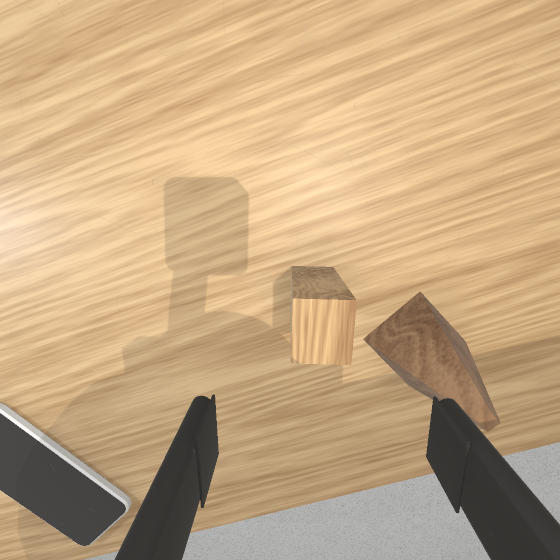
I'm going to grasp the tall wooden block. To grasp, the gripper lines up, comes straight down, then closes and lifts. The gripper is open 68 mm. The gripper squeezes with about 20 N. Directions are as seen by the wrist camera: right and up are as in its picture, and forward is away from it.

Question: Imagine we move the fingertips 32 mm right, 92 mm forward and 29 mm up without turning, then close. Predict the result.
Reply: A finger hits the tall wooden block on the way in.
